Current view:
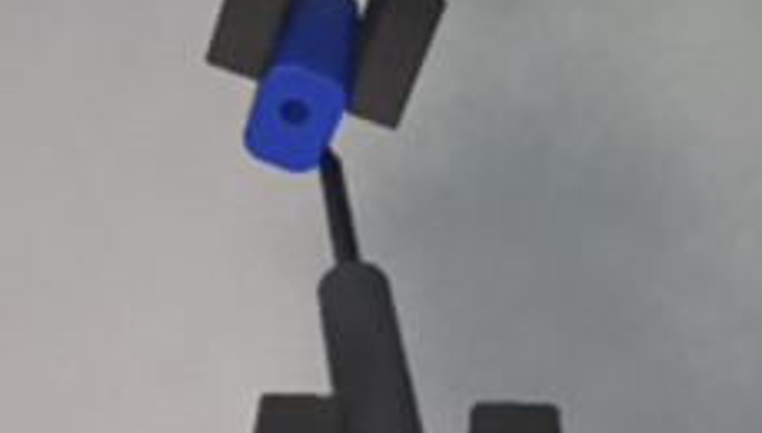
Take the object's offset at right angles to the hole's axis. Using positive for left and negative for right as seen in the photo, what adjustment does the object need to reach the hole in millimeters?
+5.6 mm
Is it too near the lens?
No
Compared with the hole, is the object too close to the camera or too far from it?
Too far
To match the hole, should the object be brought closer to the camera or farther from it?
Closer
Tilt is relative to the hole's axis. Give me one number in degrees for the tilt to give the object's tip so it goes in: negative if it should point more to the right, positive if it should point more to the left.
-11°
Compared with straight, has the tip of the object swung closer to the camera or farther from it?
farther
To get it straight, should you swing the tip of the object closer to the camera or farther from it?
closer
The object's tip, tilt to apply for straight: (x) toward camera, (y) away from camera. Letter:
x
